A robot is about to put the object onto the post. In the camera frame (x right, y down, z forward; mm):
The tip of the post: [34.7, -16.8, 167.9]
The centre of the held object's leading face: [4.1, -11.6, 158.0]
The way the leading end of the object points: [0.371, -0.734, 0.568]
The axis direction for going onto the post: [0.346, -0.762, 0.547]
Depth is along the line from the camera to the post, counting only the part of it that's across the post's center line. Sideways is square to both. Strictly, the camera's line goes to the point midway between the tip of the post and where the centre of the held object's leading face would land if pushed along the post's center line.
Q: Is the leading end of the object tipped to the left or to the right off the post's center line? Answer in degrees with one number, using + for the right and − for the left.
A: +2

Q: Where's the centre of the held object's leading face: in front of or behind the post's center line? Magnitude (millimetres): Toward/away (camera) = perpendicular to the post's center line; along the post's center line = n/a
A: in front, 1.2 mm

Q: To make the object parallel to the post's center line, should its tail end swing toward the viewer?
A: no

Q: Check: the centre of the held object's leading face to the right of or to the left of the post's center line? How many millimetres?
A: left, 25.7 mm
